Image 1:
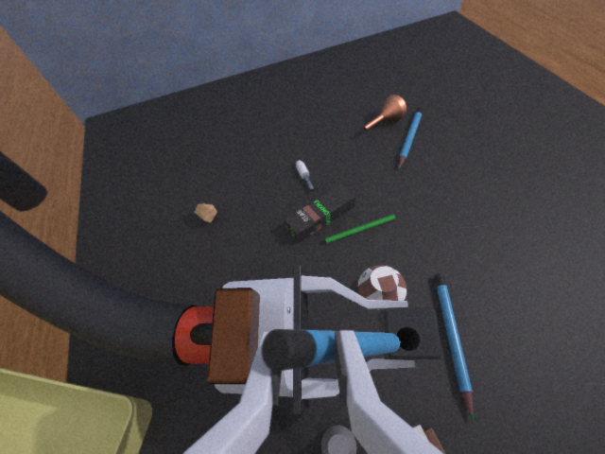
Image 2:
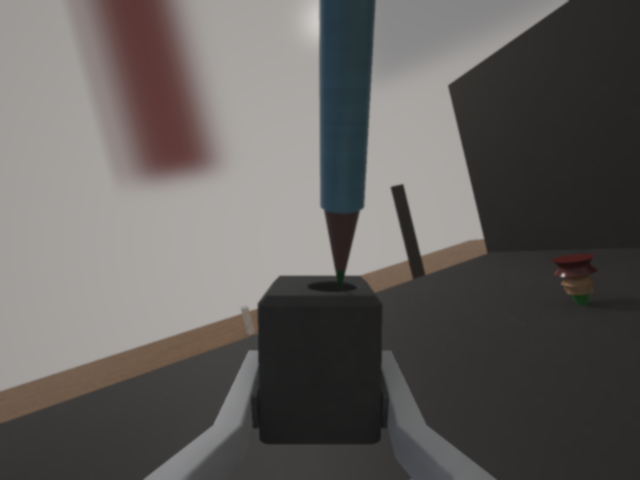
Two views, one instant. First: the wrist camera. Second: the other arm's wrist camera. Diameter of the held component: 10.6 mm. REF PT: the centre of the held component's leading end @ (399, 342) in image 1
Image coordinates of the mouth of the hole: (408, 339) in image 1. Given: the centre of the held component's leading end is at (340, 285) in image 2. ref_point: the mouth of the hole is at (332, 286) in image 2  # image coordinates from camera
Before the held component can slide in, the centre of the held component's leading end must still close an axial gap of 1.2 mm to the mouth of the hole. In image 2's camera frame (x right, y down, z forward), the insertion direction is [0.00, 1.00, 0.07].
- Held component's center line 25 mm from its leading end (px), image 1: (389, 342)
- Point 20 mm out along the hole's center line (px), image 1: (414, 339)
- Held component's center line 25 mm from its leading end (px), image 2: (342, 197)
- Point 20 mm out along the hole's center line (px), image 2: (332, 216)
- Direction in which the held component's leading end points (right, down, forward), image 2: [0.01, 0.90, 0.43]
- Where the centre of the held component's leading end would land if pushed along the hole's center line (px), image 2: (340, 290)
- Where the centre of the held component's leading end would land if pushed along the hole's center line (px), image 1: (399, 341)
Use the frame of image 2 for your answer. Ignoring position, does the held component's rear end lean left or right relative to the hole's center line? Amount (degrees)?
0.7° right
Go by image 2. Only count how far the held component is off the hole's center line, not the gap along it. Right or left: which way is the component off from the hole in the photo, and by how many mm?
Right, 2.0 mm
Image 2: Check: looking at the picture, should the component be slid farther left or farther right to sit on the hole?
Farther left
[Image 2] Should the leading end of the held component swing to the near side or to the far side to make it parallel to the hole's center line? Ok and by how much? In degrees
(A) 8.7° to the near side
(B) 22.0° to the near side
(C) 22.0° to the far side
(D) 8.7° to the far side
B
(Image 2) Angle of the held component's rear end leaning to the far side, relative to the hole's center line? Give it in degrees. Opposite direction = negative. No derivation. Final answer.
-22.0
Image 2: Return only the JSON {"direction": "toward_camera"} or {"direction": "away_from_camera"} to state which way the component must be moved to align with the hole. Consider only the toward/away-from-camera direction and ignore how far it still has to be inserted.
{"direction": "away_from_camera"}
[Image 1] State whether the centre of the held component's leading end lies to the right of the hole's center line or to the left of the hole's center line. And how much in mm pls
5.4 mm left
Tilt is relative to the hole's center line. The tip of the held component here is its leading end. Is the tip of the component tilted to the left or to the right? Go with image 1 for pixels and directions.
The tip is tilted to the right.
